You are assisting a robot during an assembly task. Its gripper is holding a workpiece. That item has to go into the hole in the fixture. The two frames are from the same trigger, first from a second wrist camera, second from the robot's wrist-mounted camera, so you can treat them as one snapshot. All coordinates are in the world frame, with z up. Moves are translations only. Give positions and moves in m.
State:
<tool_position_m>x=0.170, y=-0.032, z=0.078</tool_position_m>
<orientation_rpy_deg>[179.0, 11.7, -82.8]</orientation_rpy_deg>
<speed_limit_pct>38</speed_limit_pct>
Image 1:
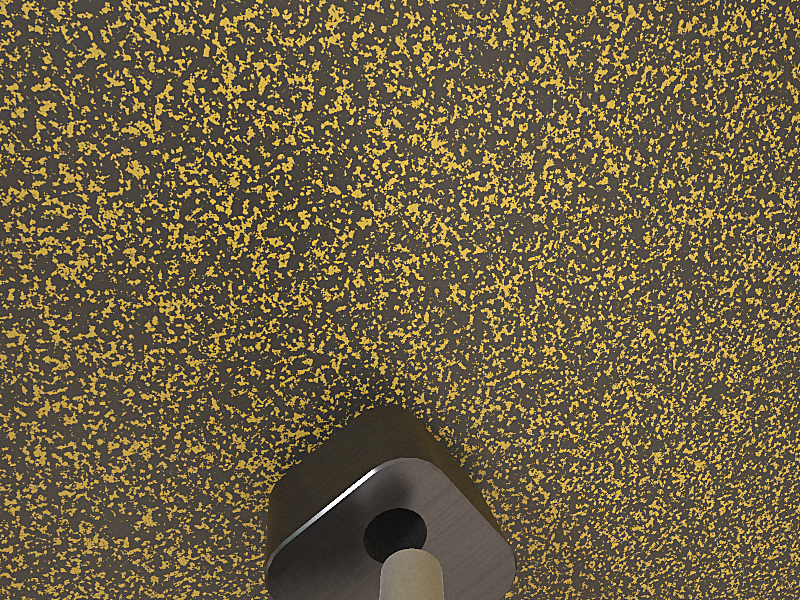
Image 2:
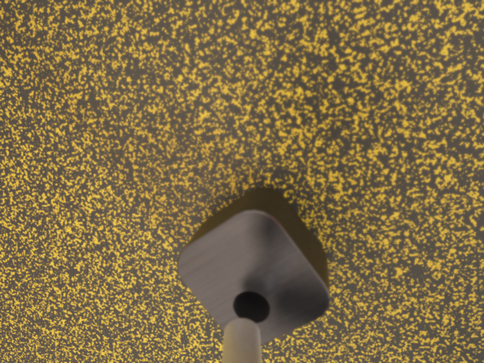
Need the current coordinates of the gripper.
x=0.170, y=-0.032, z=0.078

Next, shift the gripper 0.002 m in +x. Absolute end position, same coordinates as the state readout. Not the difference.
x=0.172, y=-0.032, z=0.078

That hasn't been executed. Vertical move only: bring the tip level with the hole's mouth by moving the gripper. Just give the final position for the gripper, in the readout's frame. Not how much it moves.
x=0.170, y=-0.032, z=0.068
